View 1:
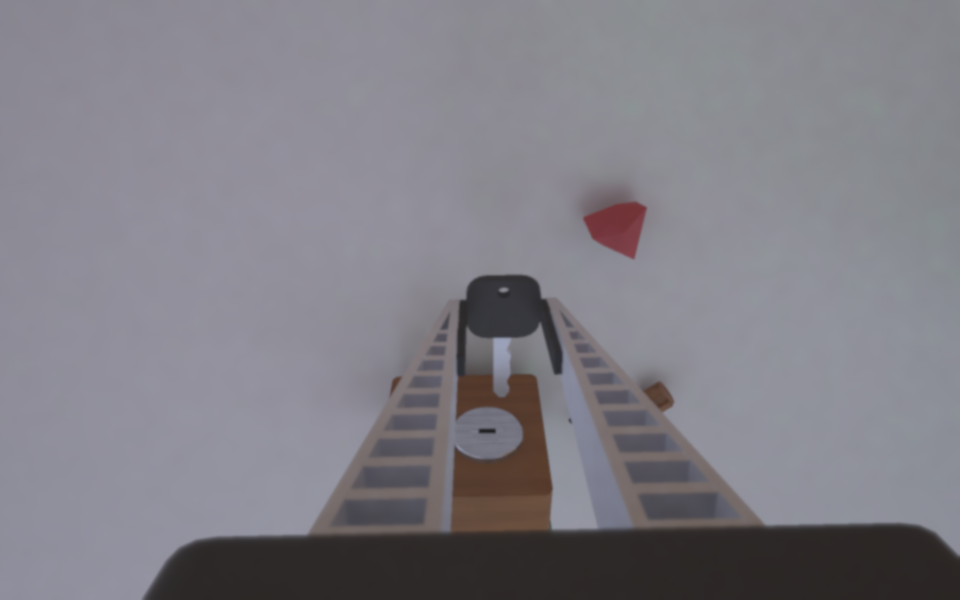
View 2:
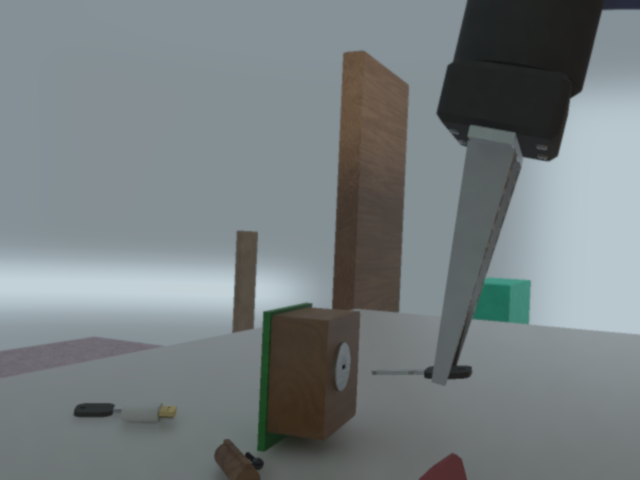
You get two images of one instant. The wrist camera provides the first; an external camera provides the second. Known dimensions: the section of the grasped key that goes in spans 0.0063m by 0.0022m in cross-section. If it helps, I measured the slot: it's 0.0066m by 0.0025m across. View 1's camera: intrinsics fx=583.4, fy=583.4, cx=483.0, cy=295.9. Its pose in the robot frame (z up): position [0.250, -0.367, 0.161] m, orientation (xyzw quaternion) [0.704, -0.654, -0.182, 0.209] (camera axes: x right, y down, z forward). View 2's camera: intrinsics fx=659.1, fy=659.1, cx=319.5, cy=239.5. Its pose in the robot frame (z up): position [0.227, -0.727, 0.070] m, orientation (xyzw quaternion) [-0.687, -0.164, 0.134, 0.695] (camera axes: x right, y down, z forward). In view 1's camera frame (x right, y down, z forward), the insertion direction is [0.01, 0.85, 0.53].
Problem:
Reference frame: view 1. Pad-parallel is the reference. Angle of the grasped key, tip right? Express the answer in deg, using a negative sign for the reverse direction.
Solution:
0.0
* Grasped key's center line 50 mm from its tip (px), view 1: [503, 285]
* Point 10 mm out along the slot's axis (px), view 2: [360, 368]
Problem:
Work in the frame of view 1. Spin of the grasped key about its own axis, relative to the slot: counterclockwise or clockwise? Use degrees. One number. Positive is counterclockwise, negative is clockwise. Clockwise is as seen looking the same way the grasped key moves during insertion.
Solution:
0.0
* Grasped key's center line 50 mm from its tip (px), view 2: [465, 372]
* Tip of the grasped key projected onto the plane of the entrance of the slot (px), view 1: [501, 430]
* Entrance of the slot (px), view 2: [343, 366]
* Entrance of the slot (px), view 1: [487, 431]
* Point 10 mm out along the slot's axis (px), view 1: [486, 411]
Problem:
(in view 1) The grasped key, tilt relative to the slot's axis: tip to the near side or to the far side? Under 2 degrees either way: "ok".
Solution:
Far side
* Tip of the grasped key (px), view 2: [372, 372]
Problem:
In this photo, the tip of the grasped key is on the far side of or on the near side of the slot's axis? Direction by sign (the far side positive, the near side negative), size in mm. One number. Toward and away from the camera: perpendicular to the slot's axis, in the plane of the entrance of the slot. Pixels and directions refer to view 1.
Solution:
0.3
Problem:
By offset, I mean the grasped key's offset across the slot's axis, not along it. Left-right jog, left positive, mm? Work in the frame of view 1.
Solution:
5.5 mm
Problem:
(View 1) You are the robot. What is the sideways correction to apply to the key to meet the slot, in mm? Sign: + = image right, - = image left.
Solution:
-5.5 mm
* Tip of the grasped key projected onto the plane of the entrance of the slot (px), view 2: [340, 368]
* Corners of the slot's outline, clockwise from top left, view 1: [478, 428], [495, 428], [495, 433], [478, 433]
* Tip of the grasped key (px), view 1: [501, 394]
